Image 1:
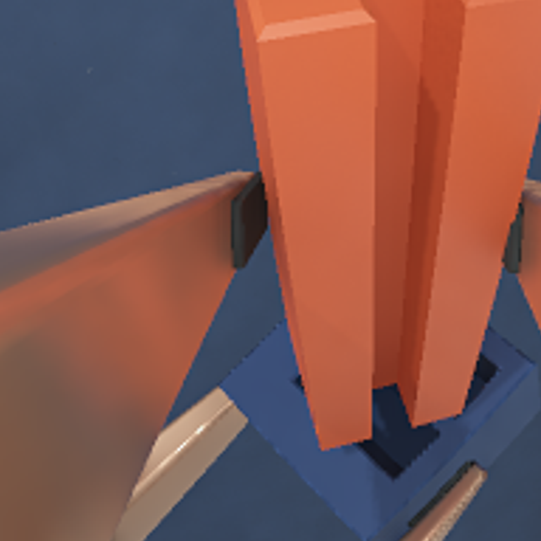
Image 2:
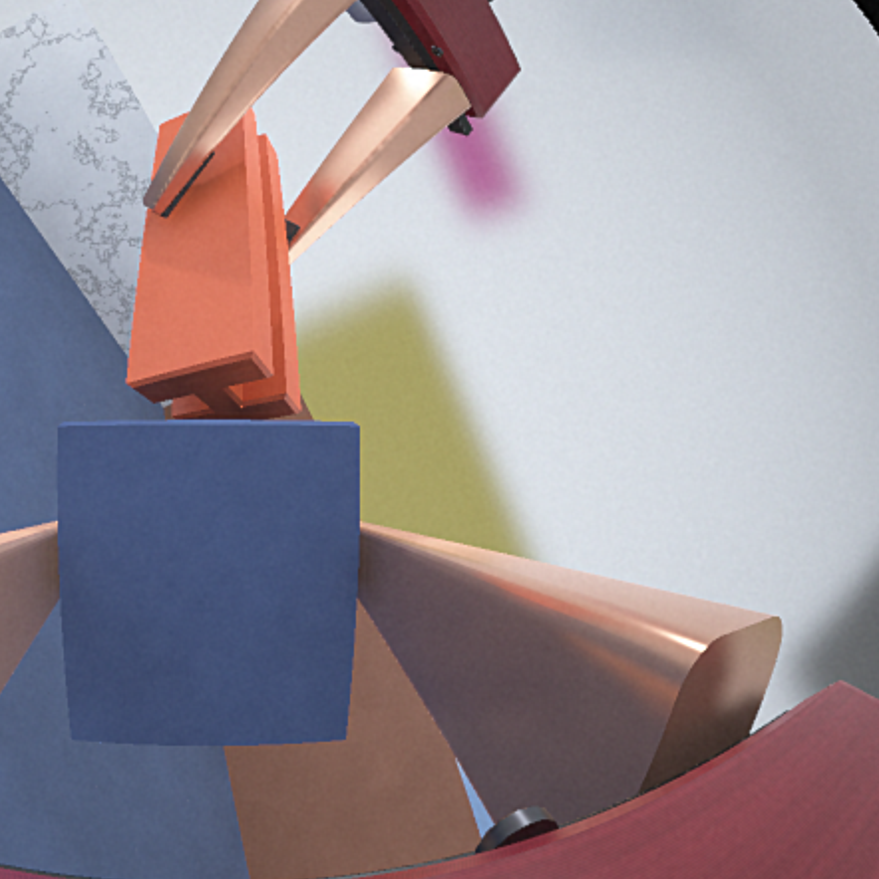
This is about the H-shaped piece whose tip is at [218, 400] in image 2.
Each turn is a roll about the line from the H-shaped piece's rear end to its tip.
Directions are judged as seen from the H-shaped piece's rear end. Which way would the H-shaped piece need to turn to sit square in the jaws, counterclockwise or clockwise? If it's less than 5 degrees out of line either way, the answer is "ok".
clockwise

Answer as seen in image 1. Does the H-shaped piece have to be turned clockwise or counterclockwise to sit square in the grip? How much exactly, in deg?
clockwise, 17 degrees

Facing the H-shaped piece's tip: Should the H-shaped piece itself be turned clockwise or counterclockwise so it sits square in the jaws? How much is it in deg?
counterclockwise, 17 degrees

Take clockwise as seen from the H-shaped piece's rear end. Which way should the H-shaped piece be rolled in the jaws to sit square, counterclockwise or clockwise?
clockwise
